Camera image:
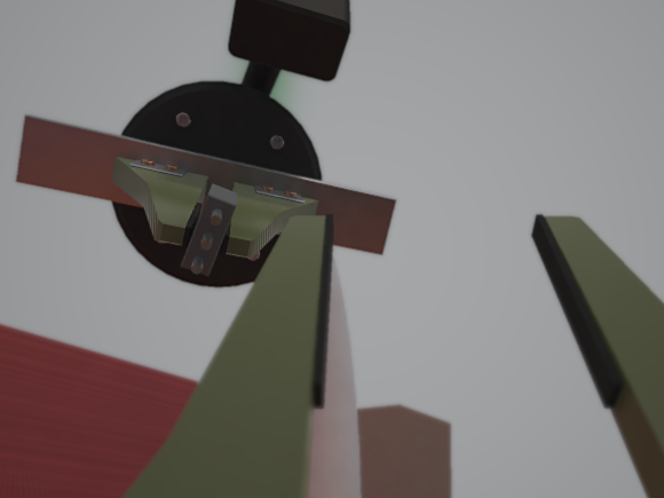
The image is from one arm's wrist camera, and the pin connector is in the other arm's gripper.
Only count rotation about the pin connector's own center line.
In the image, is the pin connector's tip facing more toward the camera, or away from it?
Toward

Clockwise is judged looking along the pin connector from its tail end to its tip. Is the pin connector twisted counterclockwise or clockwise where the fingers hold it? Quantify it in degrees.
10° counterclockwise
